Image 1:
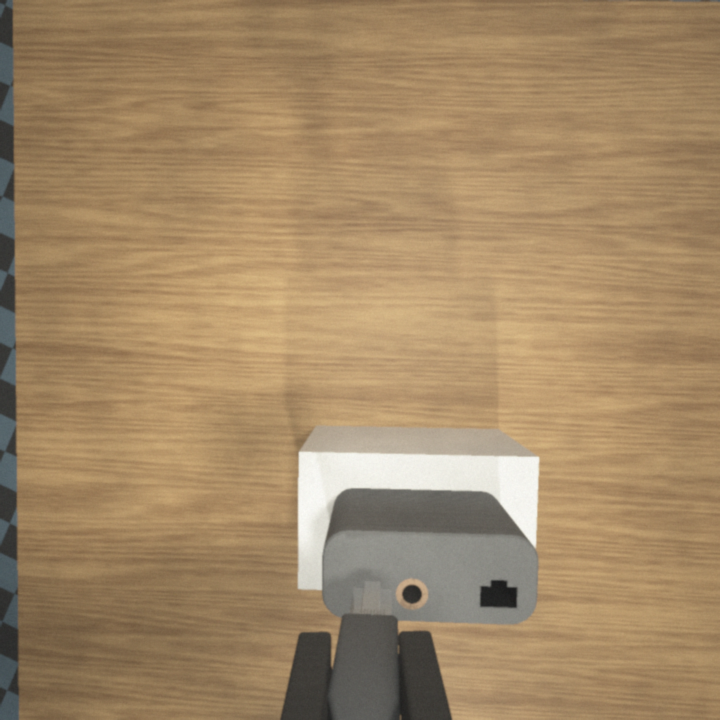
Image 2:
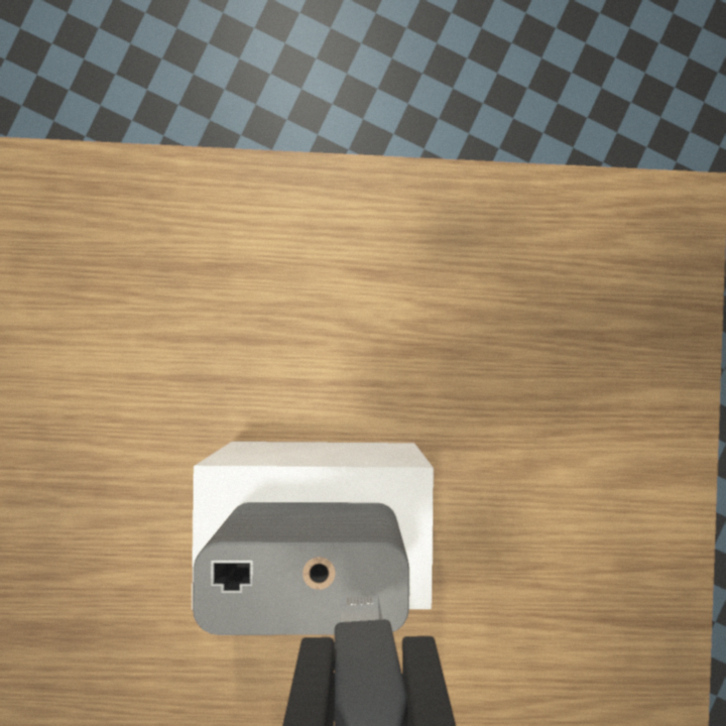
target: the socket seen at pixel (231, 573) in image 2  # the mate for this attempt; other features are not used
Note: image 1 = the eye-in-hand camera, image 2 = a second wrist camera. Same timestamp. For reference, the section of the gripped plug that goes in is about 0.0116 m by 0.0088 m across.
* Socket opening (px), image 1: (498, 596)
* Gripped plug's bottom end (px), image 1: (372, 598)
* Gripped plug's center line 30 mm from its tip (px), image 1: (366, 683)
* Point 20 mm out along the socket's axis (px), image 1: (521, 644)
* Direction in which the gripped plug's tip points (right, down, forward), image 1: [0.08, -0.05, 1.00]
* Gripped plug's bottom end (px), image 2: (359, 607)
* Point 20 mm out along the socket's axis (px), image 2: (209, 611)
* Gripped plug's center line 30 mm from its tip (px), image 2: (367, 688)
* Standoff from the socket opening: 0.0100 m
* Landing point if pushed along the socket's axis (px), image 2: (358, 588)
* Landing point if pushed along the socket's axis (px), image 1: (372, 578)
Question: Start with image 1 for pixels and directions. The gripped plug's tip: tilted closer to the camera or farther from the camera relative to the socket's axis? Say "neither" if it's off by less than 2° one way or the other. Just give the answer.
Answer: neither
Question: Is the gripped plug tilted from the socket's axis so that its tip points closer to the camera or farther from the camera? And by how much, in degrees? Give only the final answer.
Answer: Farther, 1°
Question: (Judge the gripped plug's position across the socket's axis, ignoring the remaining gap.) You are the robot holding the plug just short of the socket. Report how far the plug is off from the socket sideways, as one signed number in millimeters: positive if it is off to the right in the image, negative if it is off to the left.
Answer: -38.7 mm
